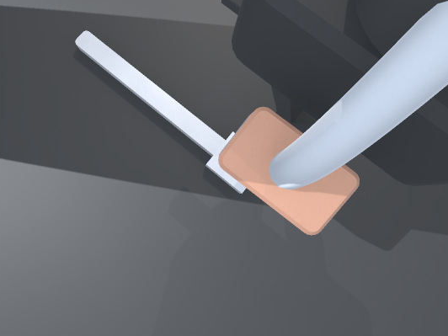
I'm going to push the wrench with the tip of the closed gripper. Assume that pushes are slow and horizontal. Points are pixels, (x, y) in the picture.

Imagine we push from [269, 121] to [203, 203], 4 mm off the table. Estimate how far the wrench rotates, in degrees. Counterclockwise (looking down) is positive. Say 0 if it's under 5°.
-33
